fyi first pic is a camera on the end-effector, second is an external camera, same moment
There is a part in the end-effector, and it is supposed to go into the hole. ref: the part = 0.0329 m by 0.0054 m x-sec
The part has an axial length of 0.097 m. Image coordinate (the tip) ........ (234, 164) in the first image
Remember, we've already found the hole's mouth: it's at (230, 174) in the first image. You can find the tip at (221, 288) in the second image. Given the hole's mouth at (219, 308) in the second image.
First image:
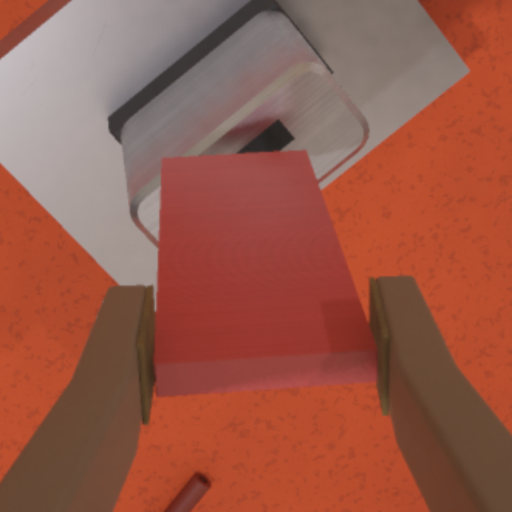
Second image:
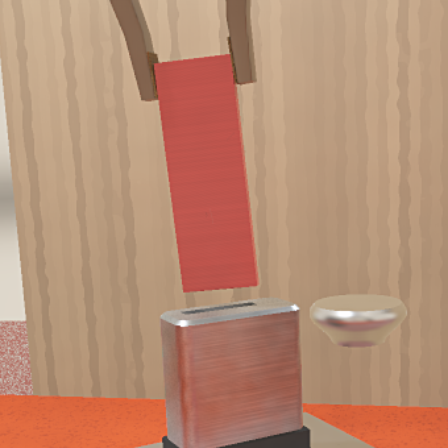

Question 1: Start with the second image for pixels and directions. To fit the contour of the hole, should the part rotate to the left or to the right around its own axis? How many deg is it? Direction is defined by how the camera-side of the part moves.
36° right
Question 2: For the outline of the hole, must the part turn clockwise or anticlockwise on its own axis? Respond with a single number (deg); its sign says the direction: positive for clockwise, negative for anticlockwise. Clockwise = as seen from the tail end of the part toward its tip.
-36
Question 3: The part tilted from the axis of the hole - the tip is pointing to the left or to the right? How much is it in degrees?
4° right
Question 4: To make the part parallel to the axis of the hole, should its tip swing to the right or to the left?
left
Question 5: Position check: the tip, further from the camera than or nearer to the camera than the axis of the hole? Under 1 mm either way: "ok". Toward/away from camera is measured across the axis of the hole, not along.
further
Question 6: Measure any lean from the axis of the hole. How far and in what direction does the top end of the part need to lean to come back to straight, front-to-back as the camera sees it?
3° toward the camera
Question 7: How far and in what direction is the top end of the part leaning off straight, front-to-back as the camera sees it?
3° away from the camera
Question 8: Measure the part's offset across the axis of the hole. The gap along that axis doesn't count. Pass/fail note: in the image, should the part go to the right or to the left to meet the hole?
To the left
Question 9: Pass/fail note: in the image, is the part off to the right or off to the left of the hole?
Off to the right
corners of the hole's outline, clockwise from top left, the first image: (166, 209), (278, 118), (295, 138), (183, 228)
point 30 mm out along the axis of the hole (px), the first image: (248, 224)
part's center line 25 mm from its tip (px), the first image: (240, 203)
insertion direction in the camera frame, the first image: [-0.16, -0.31, 0.94]
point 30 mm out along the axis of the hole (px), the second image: (215, 239)
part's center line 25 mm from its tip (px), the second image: (214, 231)
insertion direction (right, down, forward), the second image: [0.03, 0.98, 0.22]
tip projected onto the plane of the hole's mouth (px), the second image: (222, 305)
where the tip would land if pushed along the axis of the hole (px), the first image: (230, 153)
